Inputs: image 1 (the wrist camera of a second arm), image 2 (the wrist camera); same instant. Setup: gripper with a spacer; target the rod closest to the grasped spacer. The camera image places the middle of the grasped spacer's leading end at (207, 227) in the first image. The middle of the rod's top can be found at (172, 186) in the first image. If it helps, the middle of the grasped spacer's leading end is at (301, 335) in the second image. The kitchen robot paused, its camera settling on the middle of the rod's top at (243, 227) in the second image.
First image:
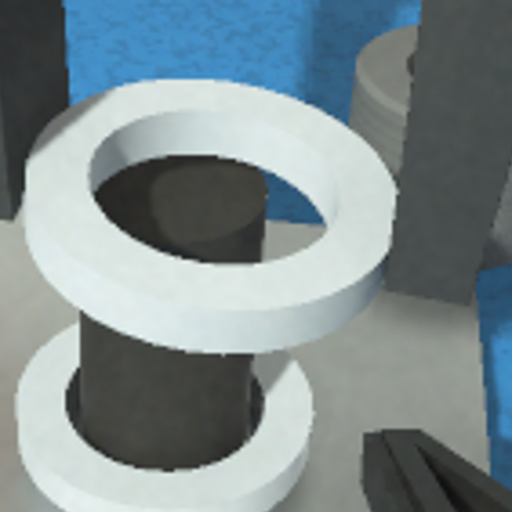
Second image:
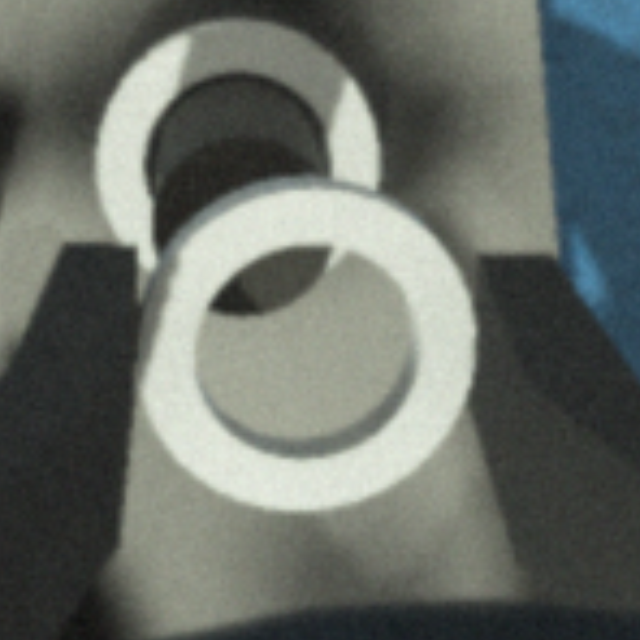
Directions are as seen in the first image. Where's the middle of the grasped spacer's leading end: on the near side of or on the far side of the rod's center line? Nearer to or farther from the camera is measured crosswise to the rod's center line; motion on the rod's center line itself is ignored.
near side

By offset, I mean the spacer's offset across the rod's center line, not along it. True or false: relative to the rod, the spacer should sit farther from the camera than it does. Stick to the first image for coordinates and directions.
True

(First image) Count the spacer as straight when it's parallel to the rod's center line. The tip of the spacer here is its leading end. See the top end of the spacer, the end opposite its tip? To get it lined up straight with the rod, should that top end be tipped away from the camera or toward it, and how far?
Away from the camera, 3 degrees.

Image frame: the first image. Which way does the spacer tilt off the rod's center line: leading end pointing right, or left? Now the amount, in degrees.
4° left

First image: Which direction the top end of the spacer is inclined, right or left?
It is inclined to the right.

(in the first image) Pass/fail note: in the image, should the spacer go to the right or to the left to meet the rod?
To the left

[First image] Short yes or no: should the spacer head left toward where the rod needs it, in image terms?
Yes

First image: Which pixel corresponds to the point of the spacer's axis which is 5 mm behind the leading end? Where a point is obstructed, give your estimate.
(214, 183)

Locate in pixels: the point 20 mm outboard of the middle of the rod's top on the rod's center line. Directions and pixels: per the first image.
(179, 3)

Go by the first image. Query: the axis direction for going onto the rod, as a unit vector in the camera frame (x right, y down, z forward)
[-0.04, 0.81, 0.58]

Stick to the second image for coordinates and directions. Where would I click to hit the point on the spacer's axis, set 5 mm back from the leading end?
(308, 353)

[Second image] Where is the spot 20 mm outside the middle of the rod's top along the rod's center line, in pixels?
(248, 284)

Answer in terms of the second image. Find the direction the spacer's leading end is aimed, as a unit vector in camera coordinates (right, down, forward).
[-0.10, -0.24, 0.97]

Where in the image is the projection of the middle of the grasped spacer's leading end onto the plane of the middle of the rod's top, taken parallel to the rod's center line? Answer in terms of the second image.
(299, 324)

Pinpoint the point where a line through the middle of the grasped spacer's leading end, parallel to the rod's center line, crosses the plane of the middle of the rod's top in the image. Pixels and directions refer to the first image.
(206, 256)

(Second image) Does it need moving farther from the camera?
No.

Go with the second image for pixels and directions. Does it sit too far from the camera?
Yes.
